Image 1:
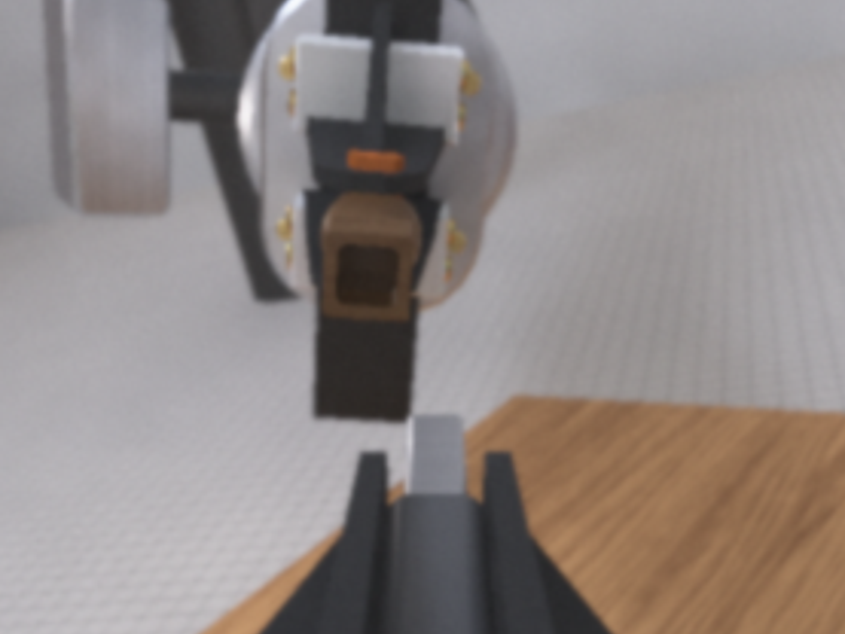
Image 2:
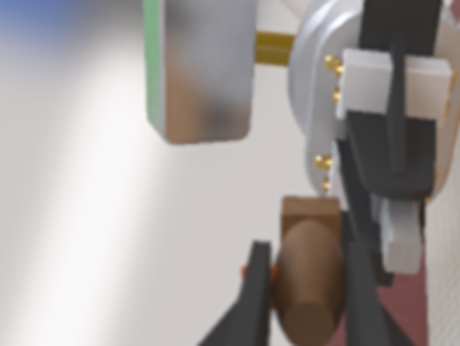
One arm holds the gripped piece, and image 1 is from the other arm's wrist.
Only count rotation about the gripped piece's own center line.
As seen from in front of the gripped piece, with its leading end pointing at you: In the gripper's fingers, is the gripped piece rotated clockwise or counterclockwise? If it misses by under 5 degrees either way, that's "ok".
ok
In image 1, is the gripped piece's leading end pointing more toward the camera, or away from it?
toward
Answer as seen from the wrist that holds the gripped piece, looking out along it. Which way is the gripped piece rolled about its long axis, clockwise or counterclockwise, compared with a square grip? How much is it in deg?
0 degrees
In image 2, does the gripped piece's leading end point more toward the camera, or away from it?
away
